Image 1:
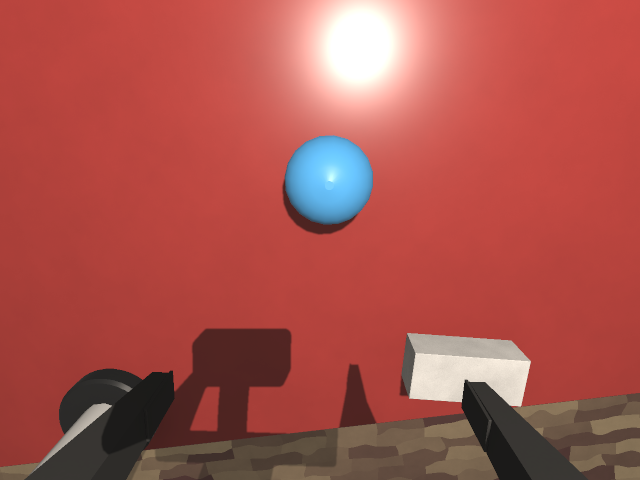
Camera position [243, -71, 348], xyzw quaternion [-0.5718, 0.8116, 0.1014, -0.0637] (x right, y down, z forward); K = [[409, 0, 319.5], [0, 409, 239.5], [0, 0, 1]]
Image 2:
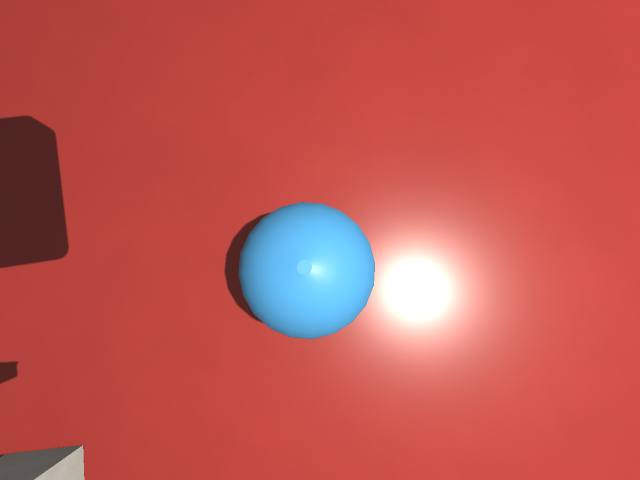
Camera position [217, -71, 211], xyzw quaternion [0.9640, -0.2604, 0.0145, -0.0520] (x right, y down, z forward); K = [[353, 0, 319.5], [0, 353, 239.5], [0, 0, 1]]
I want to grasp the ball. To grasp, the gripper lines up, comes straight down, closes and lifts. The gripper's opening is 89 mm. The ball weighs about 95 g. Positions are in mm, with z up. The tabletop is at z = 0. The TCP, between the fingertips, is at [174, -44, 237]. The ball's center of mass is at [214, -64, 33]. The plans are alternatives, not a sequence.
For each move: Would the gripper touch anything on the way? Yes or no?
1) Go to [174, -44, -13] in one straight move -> Yes
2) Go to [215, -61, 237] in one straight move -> No
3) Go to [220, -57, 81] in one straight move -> No
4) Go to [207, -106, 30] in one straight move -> Yes
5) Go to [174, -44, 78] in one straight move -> No
